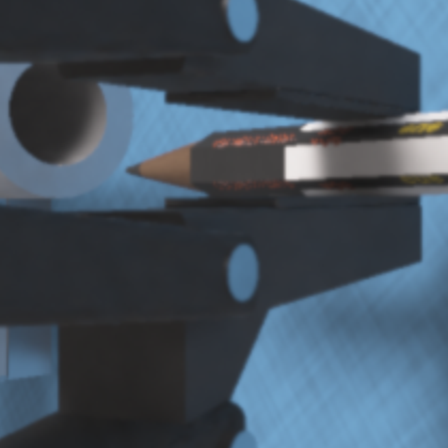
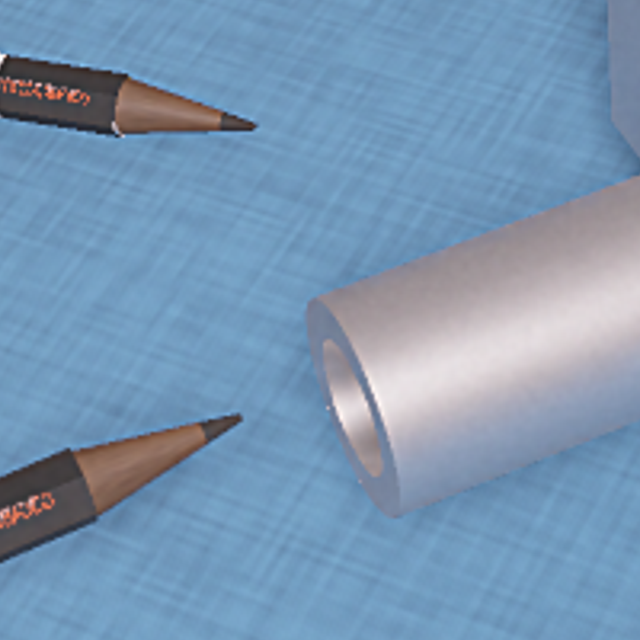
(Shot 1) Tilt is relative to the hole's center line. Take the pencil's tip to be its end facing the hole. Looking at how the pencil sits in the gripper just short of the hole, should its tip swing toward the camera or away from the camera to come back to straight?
Its tip should swing 2° away from the camera.

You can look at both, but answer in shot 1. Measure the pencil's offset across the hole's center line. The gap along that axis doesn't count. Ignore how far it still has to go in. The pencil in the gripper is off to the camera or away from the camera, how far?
Away from the camera, 4.3 mm.

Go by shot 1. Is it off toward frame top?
No

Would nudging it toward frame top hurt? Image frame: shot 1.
No
